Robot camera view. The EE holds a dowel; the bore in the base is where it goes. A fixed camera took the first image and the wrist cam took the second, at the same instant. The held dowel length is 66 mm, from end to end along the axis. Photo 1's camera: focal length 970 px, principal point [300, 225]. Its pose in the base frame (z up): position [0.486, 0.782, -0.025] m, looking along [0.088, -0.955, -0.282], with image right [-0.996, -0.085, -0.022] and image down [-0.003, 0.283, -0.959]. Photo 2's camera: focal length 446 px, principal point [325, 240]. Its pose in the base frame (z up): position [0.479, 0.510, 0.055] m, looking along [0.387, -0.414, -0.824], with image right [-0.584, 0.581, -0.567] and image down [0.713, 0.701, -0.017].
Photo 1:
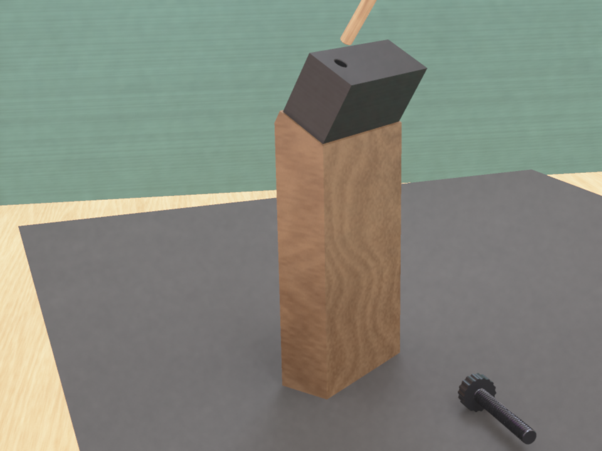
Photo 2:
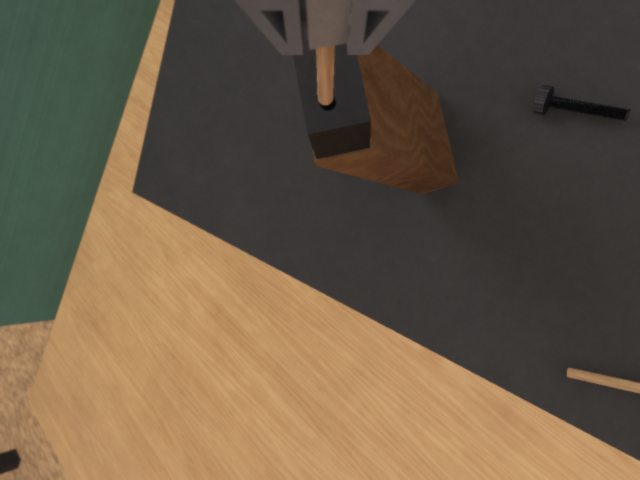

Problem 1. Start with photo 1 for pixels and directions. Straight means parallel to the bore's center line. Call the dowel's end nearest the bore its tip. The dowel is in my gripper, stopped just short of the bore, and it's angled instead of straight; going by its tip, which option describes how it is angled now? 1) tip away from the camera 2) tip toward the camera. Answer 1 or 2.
1
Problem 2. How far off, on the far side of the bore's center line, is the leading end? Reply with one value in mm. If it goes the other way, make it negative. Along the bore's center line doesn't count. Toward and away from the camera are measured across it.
-2.1
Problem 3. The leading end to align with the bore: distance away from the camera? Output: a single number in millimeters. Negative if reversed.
+2.1
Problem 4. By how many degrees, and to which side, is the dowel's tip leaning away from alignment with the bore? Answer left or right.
4 degrees, left
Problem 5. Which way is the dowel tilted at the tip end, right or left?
Left
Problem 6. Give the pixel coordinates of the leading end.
[345, 41]
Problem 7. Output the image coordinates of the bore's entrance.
[341, 63]
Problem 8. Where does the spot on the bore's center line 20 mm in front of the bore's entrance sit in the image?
[363, 16]
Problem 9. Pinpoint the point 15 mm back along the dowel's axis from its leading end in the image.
[364, 8]
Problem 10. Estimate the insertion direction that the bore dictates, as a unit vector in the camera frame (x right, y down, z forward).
[-0.38, 0.76, 0.53]
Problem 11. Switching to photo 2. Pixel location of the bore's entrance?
[328, 102]
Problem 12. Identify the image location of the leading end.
[325, 98]
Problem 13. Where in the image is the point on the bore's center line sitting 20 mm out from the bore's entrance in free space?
[322, 73]
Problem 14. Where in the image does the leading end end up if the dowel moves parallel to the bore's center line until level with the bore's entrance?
[327, 110]
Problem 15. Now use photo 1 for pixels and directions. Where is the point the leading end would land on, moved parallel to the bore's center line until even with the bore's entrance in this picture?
[335, 63]
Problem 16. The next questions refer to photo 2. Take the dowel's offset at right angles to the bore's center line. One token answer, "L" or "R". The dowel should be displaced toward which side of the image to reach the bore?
R
